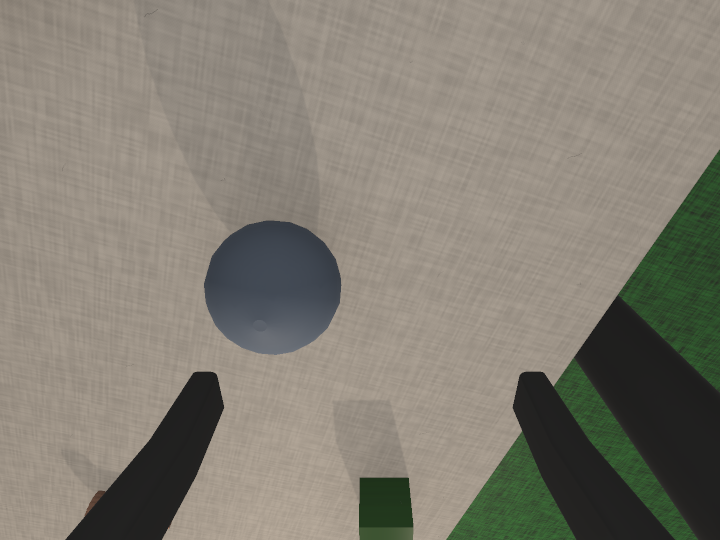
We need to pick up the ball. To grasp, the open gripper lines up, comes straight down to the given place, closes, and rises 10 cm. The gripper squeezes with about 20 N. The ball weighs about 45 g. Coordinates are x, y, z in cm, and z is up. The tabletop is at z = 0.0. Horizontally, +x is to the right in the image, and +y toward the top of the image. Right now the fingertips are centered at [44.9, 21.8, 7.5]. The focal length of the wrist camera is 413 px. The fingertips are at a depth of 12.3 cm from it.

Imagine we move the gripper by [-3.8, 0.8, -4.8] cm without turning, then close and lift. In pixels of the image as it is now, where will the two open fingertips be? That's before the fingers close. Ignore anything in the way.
[160, 288] and [383, 287]

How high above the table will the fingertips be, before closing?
2.8 cm

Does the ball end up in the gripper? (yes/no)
yes
